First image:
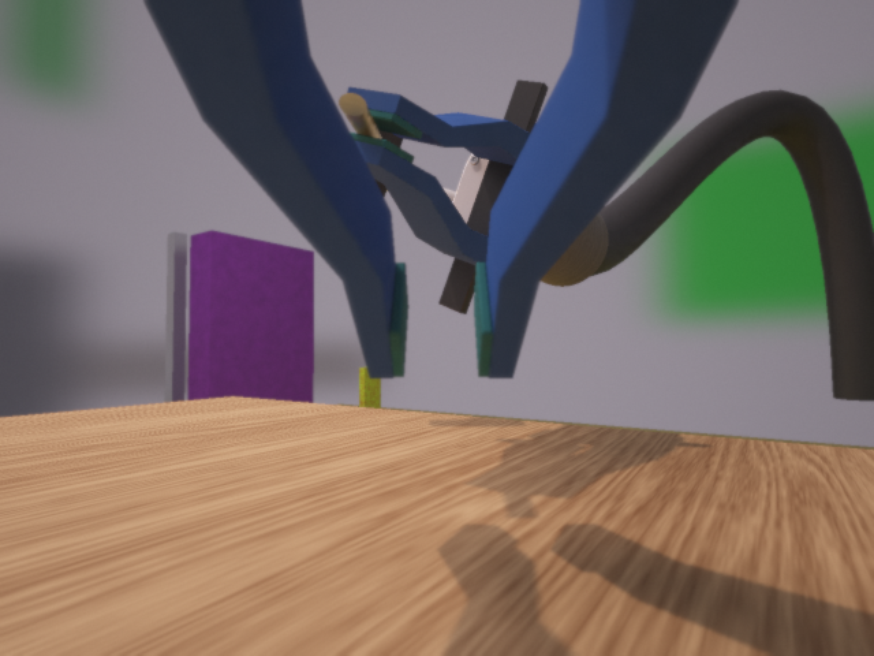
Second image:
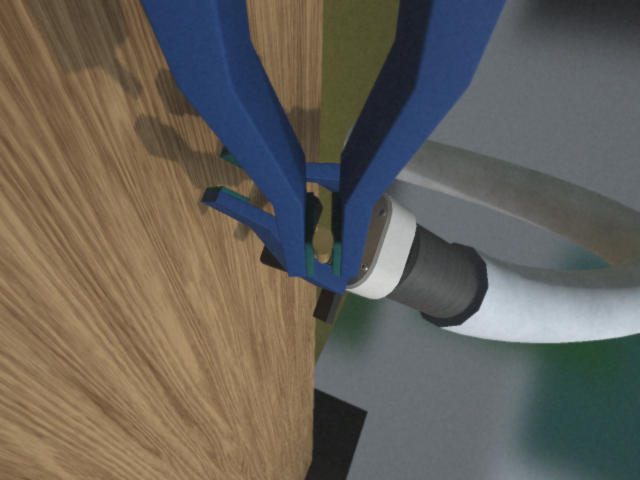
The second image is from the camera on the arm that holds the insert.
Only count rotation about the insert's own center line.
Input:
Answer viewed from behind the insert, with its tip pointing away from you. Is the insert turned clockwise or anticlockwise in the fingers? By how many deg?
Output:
3 degrees clockwise
